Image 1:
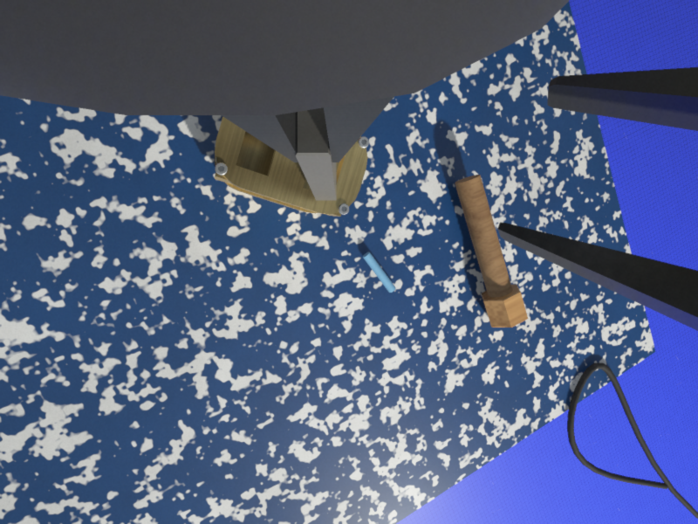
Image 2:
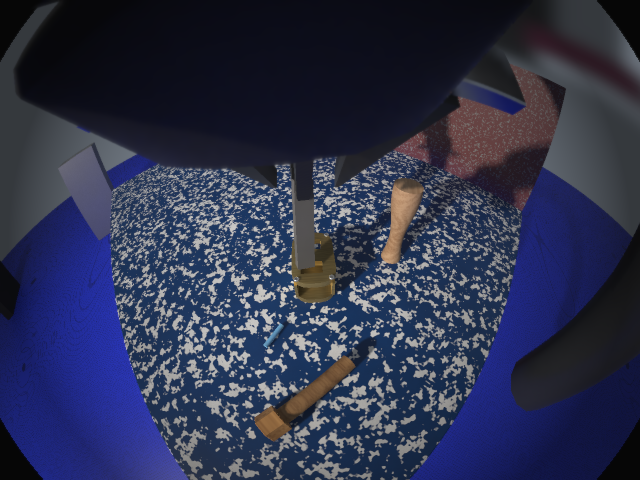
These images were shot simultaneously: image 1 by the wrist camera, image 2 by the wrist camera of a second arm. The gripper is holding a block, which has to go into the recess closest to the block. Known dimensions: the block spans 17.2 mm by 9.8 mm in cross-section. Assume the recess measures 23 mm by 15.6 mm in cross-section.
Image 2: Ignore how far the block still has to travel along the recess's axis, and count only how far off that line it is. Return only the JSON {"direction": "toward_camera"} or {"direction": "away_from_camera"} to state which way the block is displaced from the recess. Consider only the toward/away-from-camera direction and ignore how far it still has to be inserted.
{"direction": "toward_camera"}
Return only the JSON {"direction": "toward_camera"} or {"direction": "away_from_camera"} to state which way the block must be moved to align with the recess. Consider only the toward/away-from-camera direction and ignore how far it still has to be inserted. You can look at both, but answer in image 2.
{"direction": "away_from_camera"}
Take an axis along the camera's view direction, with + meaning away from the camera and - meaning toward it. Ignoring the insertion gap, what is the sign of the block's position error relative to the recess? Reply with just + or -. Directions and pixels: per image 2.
-
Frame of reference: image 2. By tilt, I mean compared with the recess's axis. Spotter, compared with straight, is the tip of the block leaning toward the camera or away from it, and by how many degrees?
Toward the camera, 18°
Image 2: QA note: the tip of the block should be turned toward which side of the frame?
Right
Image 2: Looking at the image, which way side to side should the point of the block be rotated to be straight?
Right
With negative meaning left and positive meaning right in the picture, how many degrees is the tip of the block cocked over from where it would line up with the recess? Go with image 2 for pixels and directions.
-3°
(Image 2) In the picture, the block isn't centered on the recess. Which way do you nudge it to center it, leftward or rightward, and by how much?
Rightward, 6.1 mm
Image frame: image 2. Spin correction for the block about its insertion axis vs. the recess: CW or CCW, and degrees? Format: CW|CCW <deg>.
CW 16
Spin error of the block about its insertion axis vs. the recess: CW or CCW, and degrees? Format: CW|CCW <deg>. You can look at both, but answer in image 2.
CCW 16
